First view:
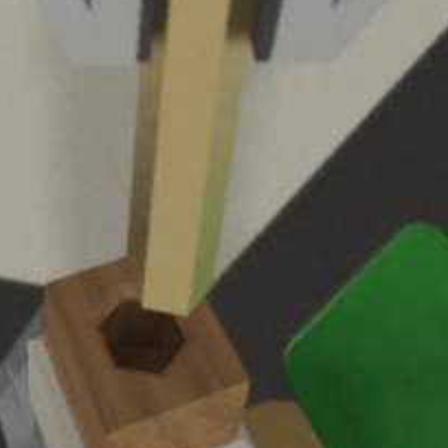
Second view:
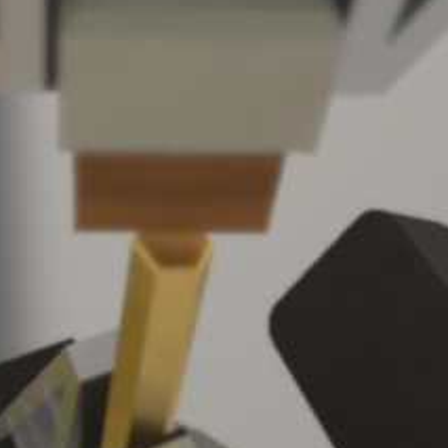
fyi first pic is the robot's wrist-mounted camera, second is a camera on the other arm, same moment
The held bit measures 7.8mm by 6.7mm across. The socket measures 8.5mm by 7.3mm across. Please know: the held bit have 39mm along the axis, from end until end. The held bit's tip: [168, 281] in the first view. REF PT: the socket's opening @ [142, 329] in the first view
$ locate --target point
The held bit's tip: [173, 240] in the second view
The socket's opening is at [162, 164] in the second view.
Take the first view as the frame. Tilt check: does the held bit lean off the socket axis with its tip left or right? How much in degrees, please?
0 deg
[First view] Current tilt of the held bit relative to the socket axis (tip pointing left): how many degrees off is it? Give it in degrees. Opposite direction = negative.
0
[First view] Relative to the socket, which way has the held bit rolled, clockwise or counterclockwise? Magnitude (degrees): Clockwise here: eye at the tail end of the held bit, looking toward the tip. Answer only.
Clockwise, 1 deg
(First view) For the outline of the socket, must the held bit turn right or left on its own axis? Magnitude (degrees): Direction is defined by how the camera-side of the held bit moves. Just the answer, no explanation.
Right, 1 deg
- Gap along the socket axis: 9.3 mm
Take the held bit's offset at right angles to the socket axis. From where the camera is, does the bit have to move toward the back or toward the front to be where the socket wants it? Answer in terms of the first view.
back
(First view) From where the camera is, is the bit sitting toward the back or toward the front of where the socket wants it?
front
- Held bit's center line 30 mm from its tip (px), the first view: [197, 18]
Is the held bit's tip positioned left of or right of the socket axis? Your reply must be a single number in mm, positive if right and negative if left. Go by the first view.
1.9
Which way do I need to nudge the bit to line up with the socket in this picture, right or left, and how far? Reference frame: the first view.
Left, 1.9 mm
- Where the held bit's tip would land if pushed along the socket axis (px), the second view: [183, 174]
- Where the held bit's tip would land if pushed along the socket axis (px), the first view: [161, 341]
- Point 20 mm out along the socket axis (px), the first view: [154, 191]
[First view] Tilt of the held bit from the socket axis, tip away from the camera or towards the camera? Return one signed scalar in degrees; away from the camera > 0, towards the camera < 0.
-2
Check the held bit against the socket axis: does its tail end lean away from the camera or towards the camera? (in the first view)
Away
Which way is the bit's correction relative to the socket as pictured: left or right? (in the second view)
Left
